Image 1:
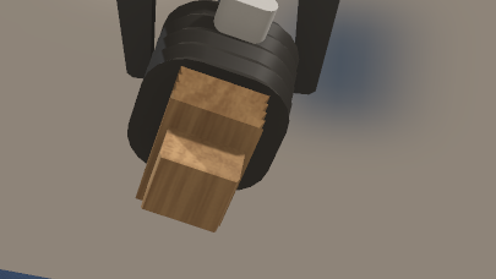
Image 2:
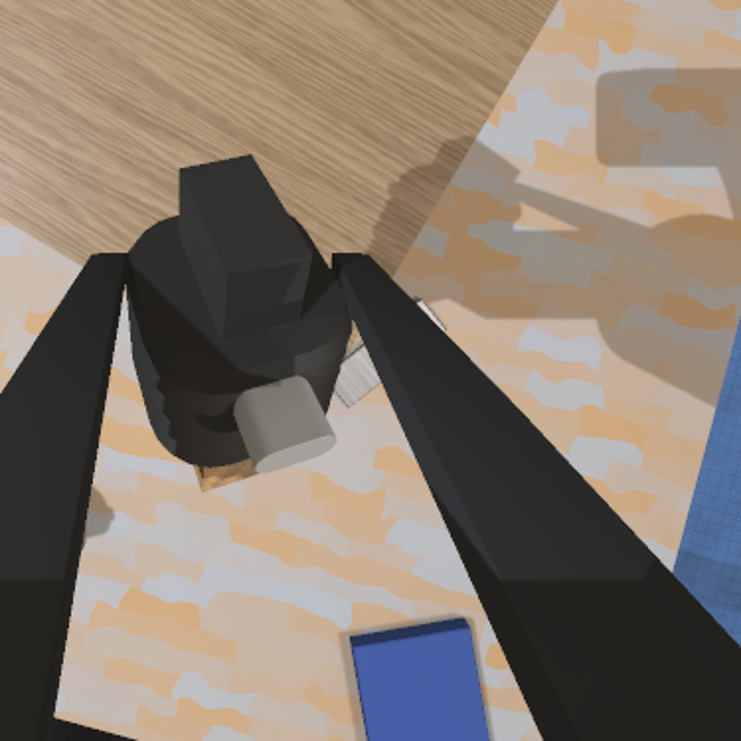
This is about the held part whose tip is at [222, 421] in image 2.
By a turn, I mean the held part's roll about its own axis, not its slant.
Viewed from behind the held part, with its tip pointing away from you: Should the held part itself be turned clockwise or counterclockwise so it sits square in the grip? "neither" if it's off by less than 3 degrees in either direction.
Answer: clockwise
